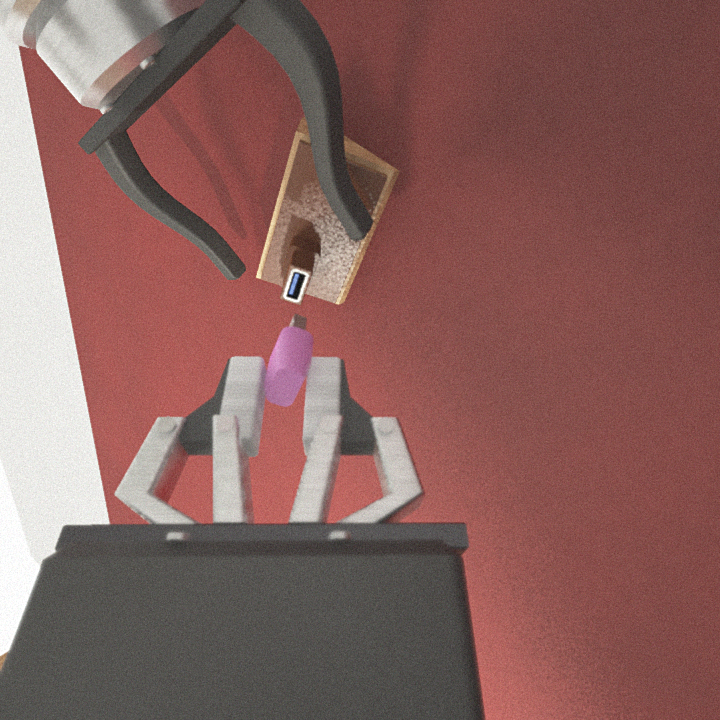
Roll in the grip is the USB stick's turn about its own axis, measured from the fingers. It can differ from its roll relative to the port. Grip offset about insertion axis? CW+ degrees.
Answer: +24°
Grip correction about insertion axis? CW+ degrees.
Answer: -24°
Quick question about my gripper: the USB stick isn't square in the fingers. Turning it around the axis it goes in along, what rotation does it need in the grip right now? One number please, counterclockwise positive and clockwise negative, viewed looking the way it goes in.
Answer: 24°
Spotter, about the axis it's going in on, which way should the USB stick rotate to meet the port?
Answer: Counterclockwise
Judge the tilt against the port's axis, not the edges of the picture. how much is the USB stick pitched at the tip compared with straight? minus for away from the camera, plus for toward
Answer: -2°
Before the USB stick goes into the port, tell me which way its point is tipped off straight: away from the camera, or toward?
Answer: Away
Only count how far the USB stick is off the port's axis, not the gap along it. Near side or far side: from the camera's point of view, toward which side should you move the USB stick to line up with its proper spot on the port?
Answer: Far side
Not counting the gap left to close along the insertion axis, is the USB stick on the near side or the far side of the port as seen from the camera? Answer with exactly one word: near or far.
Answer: near
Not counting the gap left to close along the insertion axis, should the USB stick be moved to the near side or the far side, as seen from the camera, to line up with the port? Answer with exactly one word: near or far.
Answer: far
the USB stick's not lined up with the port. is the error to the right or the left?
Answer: to the right
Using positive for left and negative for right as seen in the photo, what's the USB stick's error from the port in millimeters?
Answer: -3 mm
